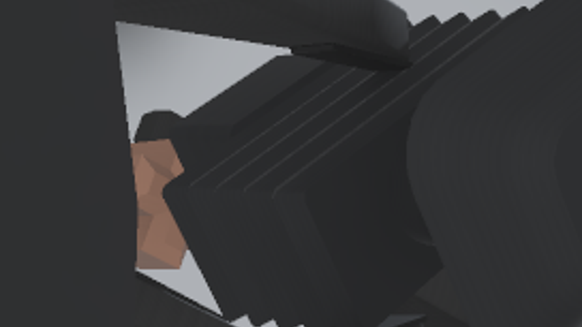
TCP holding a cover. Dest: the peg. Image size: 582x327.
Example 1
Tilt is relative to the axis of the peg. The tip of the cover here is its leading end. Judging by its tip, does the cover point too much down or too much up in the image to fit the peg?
up
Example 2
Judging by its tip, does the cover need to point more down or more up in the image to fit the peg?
down
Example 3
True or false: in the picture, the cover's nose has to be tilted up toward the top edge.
False
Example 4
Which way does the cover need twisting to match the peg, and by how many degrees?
Counterclockwise, 34°
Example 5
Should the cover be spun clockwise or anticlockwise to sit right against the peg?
anticlockwise
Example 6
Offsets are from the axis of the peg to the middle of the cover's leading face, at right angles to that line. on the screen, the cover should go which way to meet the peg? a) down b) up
a
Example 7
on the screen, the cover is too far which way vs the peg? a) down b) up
b
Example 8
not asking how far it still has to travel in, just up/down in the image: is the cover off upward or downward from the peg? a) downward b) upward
b
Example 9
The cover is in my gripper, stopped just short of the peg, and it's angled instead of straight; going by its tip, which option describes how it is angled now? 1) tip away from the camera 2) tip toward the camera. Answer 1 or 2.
1
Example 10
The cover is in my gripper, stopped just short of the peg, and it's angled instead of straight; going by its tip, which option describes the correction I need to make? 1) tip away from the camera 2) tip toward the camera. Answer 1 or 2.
2
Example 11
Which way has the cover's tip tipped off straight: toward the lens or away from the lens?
Away from the lens, by 2°.
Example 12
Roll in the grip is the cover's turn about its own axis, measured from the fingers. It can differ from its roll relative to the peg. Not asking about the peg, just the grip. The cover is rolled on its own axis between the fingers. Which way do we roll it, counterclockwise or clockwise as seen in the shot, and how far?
Clockwise, 29°
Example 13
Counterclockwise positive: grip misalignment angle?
+29°
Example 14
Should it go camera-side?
Yes.
